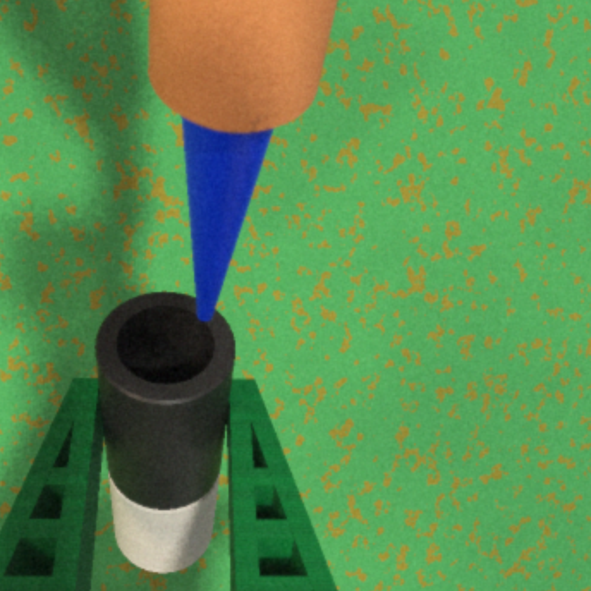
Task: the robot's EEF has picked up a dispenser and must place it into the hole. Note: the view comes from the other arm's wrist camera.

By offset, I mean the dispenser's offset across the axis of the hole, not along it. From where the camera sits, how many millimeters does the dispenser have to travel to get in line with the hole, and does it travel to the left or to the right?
5.0 mm, to the left
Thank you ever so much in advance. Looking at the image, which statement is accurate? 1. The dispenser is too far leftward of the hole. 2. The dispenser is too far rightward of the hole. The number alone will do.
2
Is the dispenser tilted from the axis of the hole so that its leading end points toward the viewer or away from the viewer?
Away
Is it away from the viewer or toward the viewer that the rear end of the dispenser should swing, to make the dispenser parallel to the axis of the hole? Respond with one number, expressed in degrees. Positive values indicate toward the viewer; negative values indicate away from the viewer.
-2
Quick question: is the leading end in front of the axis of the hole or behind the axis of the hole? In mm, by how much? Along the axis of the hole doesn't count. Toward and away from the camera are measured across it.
In front, 9.6 mm
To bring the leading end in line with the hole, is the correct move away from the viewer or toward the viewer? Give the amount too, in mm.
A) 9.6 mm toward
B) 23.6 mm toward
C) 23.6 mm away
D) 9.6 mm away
D
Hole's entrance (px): (165, 343)
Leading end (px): (204, 315)
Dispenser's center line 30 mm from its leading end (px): (228, 113)
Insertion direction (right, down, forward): [-0.05, 0.53, 0.85]
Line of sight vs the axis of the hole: 37 deg
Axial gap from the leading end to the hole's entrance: 18.7 mm
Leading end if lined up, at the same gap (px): (166, 255)
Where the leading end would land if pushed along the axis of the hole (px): (198, 399)
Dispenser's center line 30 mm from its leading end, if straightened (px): (220, 106)
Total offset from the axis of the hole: 10.8 mm
